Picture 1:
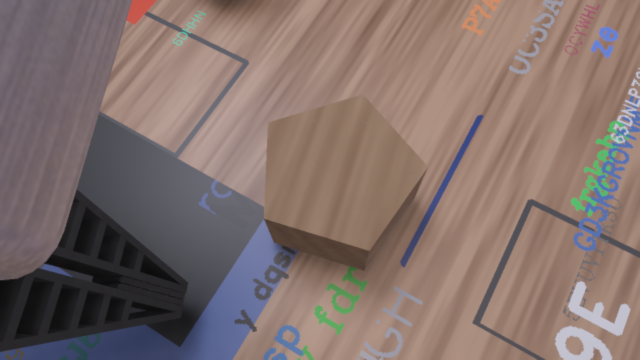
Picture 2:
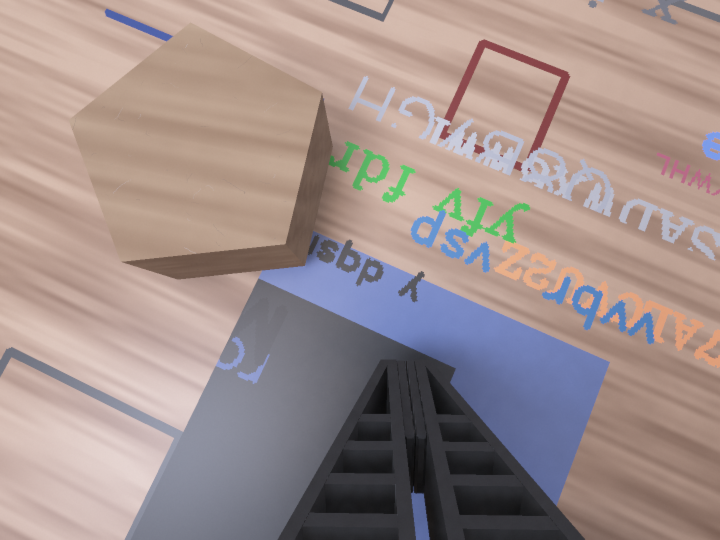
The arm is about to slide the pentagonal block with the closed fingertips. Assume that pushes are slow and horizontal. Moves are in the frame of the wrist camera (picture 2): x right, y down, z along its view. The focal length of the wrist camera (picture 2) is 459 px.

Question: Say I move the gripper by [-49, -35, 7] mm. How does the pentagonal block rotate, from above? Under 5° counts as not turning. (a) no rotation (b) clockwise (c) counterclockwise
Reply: b
